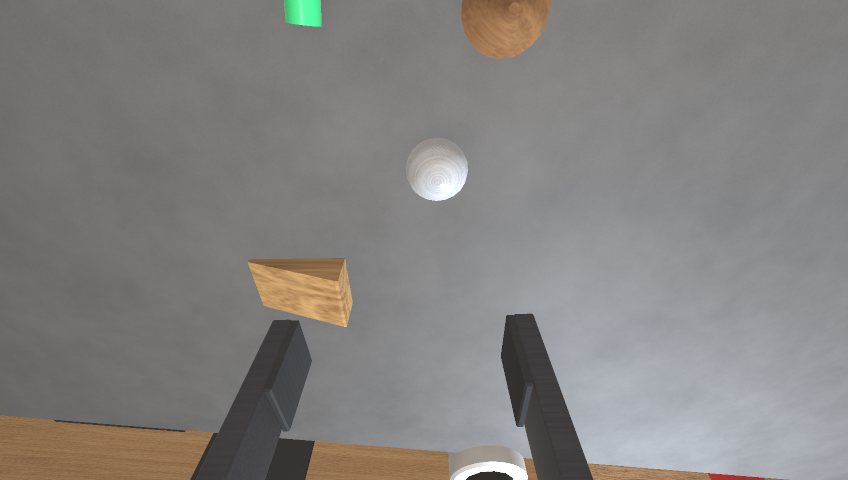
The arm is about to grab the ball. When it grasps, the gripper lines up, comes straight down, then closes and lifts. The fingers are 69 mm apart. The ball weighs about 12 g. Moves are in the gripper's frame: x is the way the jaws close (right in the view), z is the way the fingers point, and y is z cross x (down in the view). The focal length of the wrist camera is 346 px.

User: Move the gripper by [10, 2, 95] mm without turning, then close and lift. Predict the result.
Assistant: A finger catches its edge, and pushes it aside.
